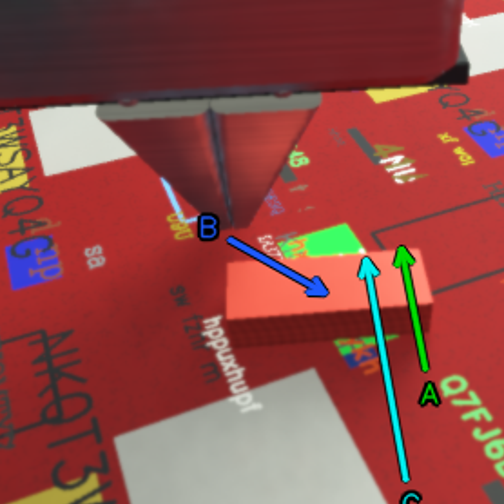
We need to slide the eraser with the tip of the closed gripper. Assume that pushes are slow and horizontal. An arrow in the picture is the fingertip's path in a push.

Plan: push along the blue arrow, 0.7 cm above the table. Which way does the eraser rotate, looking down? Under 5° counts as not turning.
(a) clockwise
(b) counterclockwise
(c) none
b
